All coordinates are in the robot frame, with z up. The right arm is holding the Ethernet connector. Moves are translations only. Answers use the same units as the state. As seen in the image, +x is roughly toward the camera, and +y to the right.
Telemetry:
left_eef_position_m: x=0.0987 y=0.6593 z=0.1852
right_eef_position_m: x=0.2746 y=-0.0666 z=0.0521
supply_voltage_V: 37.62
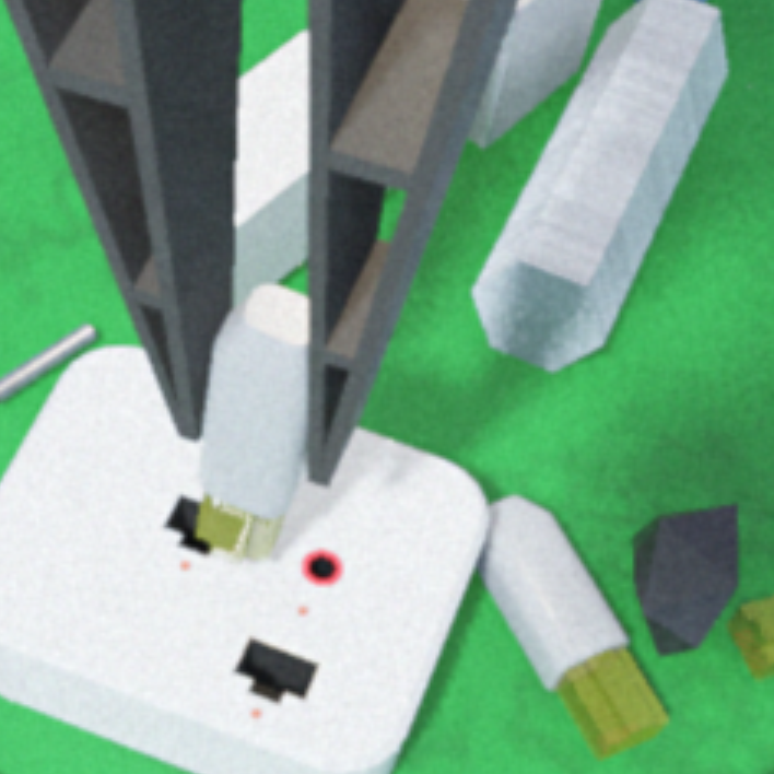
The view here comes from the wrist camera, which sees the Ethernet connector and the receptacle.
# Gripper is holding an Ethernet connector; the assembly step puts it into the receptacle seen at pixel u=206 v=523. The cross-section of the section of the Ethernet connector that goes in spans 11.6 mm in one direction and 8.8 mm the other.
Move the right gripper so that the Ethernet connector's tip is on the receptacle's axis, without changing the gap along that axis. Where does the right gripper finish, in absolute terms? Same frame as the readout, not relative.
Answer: x=0.2701 y=-0.0722 z=0.0521
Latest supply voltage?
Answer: 37.62 V
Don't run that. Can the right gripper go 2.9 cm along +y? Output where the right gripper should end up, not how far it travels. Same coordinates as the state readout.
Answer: x=0.2746 y=-0.0376 z=0.0521
